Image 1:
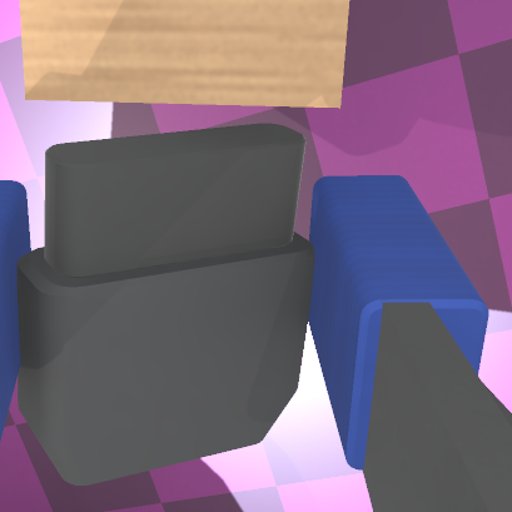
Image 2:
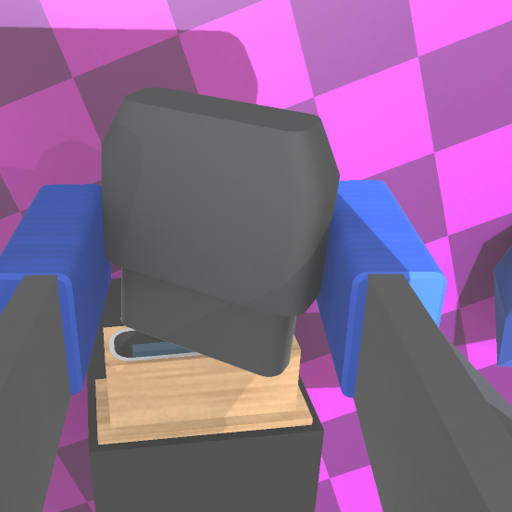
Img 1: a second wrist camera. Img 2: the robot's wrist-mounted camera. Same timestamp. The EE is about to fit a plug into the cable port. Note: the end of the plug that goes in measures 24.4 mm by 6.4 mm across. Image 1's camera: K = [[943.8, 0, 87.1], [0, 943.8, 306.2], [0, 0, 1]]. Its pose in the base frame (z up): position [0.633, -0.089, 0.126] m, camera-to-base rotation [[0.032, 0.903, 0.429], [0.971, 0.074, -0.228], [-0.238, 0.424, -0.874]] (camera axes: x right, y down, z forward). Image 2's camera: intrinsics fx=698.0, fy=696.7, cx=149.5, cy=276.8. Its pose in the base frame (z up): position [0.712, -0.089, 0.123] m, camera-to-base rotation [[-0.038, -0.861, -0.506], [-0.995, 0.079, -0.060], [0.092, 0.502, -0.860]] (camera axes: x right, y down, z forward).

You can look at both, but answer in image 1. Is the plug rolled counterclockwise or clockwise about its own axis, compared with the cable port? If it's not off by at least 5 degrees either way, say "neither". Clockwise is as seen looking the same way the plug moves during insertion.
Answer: Clockwise

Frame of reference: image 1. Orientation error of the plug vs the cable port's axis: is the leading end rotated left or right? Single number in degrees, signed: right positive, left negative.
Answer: +4

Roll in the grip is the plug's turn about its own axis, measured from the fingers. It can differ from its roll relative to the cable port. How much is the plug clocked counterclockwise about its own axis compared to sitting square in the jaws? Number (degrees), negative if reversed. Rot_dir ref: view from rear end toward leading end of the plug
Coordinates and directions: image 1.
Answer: -27

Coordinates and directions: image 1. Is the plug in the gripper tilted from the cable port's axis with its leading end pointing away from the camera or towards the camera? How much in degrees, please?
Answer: 1 degree towards

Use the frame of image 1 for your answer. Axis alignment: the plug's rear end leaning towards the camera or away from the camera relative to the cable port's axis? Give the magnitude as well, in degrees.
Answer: 1 degree away

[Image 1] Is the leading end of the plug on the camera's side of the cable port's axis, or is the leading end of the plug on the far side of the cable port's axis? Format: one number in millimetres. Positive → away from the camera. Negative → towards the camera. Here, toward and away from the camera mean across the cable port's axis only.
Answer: -5.1

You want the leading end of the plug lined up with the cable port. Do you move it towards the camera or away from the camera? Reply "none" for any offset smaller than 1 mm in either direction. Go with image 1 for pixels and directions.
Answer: Away

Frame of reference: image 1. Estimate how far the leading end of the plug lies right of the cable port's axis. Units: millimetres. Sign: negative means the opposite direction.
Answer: -0.4

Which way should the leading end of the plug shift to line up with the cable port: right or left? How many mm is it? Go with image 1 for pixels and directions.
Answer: 0.4 mm right
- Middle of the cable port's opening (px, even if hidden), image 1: (185, 91)
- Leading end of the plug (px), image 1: (180, 142)
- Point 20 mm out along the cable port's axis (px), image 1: (182, 290)
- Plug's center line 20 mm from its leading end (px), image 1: (165, 340)
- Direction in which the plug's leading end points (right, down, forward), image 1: [0.03, -0.89, -0.46]
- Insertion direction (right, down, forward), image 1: [-0.03, -0.90, -0.43]
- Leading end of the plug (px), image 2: (201, 340)
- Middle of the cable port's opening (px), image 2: (198, 338)
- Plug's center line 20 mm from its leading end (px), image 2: (211, 205)
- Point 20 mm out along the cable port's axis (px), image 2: (198, 214)
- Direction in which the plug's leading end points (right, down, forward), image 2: [-0.03, 0.87, 0.49]
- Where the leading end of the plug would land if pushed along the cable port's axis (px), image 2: (201, 359)
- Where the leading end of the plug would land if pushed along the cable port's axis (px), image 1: (180, 104)

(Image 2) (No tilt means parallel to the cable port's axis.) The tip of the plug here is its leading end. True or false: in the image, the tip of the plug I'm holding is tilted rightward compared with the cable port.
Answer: False

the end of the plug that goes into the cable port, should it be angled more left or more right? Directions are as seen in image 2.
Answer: right

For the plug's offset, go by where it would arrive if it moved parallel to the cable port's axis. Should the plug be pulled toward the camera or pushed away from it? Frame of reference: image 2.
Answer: pushed

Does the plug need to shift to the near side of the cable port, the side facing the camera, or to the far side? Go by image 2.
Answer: far
